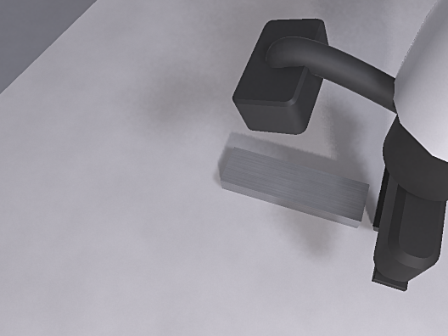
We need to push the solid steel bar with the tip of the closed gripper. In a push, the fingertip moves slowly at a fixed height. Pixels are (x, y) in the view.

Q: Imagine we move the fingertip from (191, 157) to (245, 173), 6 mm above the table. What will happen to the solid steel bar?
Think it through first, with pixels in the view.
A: In the view, it goes mostly right.
The center of mass is at (293, 186).
The push's line passes through the center of mass.
Pushing right, through the center of mass, slides it with almost no turn.
Answer: It slides along with almost no turn.
